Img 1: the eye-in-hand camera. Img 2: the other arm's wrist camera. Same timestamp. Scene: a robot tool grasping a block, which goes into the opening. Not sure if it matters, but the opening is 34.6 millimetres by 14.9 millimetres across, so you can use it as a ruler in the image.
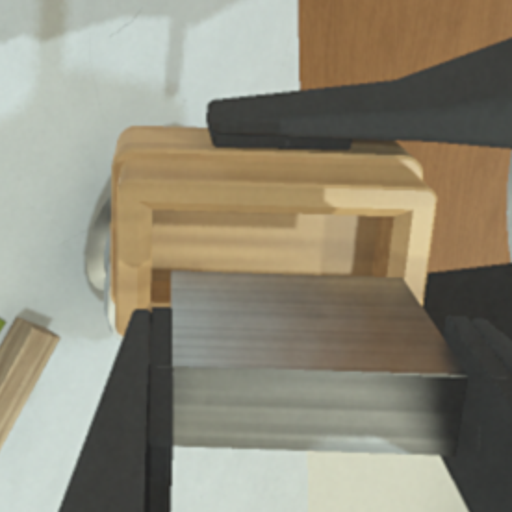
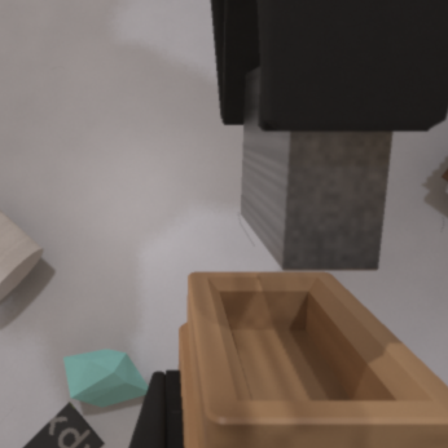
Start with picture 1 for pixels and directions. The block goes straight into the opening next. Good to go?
Yes. It's lined up and straight, so guide it straight in.
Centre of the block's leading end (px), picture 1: (283, 307)
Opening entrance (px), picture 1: (271, 266)
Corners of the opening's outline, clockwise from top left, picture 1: (152, 214), (398, 221), (386, 316), (149, 309)
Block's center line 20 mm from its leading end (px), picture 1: (314, 406)
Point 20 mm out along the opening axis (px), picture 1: (294, 343)
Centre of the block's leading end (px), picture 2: (294, 236)
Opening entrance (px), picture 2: (288, 321)
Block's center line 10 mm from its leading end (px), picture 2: (299, 156)
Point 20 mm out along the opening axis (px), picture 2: (298, 170)
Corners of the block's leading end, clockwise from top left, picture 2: (240, 214), (301, 214), (378, 270), (282, 270)
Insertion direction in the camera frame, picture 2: [0.00, 0.97, 0.24]
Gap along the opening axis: 12 mm
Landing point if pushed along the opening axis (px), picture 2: (288, 321)
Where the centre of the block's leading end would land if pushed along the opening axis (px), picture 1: (271, 266)
